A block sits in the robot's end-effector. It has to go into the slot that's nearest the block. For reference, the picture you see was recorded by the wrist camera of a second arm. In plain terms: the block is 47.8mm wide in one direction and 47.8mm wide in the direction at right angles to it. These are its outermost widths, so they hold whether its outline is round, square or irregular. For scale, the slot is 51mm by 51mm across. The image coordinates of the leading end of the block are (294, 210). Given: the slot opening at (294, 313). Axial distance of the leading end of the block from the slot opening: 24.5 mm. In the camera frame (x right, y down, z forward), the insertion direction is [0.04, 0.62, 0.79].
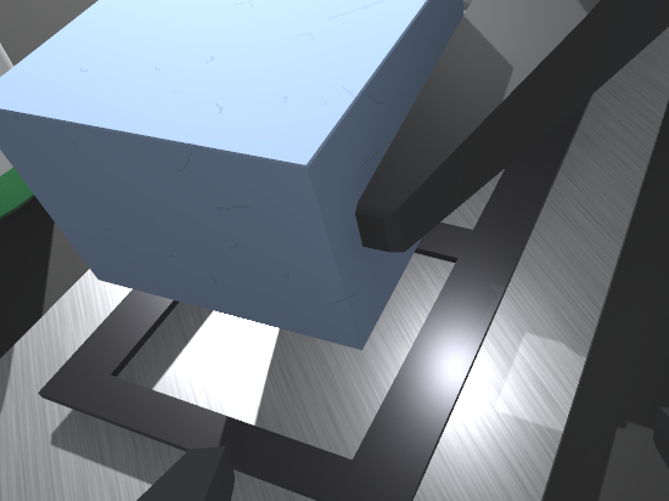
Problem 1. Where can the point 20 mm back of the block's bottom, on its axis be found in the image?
(259, 108)
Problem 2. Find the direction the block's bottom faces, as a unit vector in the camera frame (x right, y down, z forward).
[0.09, 0.59, 0.80]
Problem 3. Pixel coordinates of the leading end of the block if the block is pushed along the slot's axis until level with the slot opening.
(320, 304)
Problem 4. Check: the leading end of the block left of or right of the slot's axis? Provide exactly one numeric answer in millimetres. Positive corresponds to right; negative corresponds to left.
5.3
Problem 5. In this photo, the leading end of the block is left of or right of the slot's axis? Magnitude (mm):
5.3 mm right
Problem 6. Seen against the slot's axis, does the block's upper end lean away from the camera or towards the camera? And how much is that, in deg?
1 degree towards
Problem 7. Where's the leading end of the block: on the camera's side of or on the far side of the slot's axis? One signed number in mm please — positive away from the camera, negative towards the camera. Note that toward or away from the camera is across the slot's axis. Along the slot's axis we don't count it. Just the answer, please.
0.4
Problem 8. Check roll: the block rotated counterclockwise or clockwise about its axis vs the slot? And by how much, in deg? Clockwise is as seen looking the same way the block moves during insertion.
1 degree counterclockwise
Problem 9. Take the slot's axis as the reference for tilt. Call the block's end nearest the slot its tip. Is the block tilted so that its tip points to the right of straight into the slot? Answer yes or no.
yes
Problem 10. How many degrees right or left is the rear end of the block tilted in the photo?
3° left.
